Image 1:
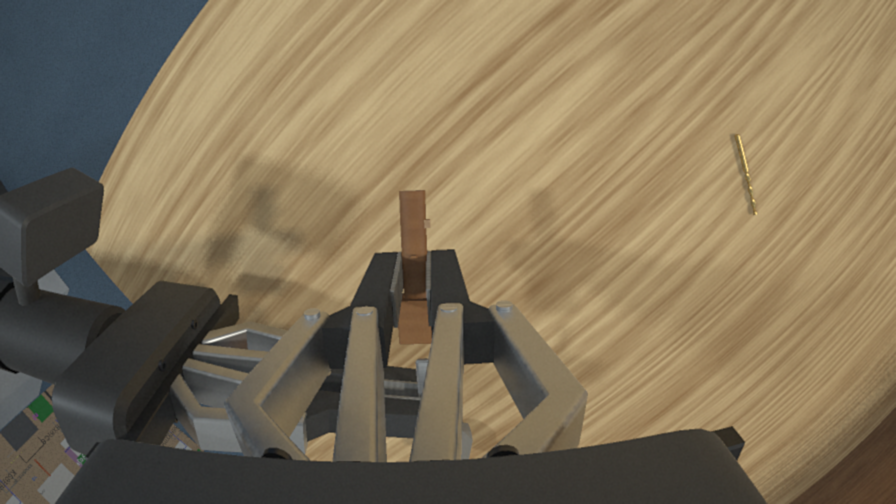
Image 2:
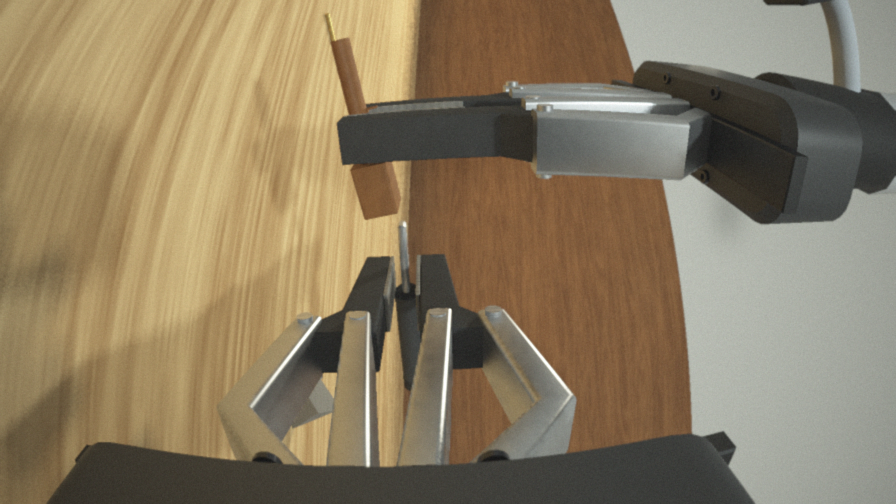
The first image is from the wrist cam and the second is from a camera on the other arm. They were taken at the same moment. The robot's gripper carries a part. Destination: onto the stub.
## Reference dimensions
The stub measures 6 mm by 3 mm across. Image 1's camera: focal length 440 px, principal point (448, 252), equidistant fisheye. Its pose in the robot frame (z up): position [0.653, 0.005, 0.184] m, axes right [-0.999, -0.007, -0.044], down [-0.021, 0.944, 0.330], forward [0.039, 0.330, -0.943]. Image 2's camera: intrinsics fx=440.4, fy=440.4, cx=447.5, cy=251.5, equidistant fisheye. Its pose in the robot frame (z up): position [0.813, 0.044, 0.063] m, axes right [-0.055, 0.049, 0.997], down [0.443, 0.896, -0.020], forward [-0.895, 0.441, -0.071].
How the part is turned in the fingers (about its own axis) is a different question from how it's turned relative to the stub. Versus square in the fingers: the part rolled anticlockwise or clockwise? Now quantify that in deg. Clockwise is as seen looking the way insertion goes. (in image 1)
Clockwise, 1 deg
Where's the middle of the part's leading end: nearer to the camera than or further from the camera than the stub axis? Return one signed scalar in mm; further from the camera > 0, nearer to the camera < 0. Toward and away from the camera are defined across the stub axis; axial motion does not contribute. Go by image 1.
6
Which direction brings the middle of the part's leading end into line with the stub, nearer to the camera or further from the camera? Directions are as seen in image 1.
Nearer
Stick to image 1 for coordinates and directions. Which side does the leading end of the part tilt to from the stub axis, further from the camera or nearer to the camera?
Nearer
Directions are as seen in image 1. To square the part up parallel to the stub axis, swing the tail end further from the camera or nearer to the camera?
Nearer
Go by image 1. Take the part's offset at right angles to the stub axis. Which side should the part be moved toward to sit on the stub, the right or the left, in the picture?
right
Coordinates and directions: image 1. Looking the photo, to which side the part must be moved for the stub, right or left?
Right
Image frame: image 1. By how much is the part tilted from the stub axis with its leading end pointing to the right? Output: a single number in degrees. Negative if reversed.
-1
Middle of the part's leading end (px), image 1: (418, 338)
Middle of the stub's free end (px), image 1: (422, 359)
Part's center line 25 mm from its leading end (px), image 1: (415, 279)
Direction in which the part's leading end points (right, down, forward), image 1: [0.03, 0.98, 0.19]
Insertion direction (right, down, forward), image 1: [0.03, 0.93, 0.36]
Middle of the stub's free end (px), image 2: (401, 223)
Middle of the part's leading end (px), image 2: (383, 209)
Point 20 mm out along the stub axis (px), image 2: (397, 169)
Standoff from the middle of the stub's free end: 6 mm
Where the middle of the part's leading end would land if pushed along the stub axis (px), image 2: (385, 225)
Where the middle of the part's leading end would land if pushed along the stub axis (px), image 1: (419, 351)
